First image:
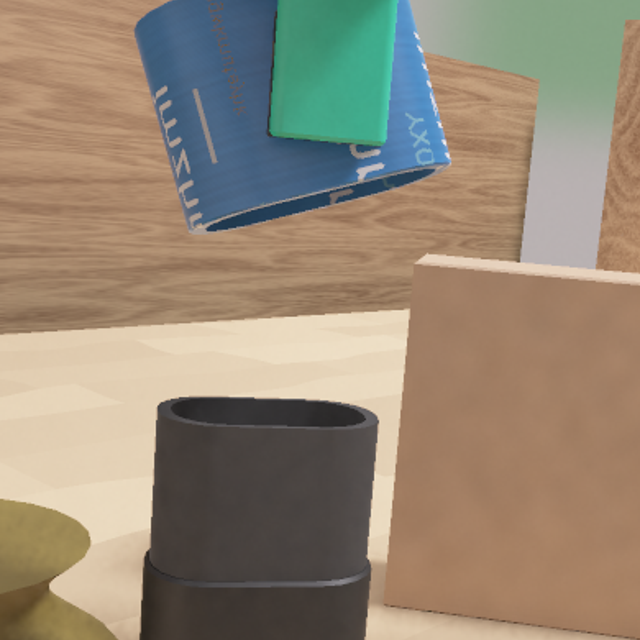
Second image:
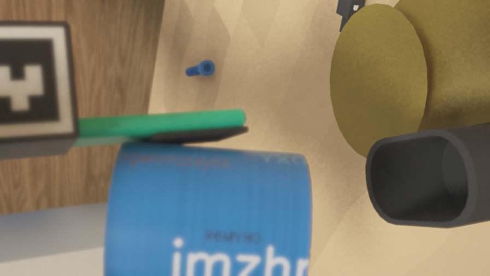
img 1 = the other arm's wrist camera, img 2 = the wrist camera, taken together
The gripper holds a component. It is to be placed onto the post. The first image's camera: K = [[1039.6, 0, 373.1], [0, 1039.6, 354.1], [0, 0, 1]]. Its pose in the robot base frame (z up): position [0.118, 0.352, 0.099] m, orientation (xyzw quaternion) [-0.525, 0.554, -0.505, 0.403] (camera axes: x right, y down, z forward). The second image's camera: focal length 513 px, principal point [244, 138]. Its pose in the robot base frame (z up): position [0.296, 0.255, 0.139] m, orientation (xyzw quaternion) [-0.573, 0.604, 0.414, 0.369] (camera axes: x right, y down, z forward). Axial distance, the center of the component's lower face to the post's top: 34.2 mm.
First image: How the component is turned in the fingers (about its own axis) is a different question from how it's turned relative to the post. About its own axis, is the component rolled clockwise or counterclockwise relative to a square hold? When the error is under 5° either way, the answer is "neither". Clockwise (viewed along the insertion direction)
neither
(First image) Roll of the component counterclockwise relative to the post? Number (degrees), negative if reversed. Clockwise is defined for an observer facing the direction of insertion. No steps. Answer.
-1
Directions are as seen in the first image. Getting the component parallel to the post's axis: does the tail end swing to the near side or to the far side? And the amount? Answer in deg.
8° to the near side
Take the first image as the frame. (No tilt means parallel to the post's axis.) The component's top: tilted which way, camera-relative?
Away from the camera.
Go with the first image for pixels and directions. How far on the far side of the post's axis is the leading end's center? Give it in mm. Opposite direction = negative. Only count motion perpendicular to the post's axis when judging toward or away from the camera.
-4
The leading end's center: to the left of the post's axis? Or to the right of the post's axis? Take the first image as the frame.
Right
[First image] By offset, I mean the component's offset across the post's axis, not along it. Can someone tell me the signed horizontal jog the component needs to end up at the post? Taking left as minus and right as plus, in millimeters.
-6 mm
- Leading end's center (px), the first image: [321, 200]
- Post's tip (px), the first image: [269, 412]
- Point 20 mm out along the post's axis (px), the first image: [278, 287]
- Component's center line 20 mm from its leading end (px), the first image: [286, 70]
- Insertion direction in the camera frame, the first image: [-0.08, 0.98, 0.17]
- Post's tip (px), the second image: [413, 180]
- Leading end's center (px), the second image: [289, 226]
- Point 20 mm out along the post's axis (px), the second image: [336, 190]
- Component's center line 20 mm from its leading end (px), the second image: [182, 219]
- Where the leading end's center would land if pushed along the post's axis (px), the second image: [432, 203]
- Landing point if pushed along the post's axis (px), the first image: [304, 420]
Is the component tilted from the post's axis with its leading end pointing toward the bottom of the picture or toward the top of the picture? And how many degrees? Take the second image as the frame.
12° down
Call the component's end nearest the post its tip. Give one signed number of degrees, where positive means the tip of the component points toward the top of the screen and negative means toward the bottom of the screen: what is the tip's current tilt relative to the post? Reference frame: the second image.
-12
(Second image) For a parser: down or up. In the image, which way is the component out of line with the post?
down
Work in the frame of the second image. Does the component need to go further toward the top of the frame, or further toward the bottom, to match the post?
Further toward the top
